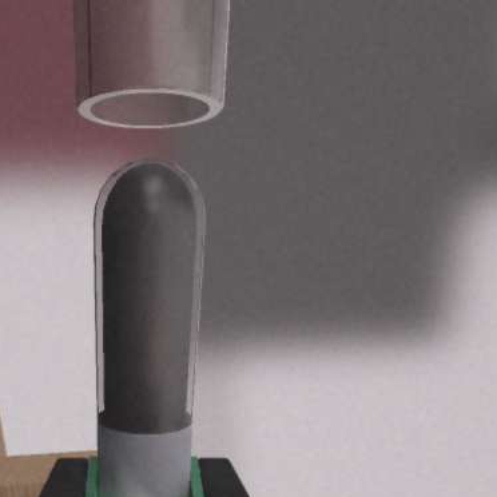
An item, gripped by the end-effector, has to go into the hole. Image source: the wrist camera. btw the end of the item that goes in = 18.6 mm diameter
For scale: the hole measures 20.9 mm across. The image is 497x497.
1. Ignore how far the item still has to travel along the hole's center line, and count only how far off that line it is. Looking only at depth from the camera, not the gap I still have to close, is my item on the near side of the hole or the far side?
It's on the near side.
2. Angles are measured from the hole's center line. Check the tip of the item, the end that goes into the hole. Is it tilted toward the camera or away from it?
Toward the camera
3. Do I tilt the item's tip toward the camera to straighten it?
No.
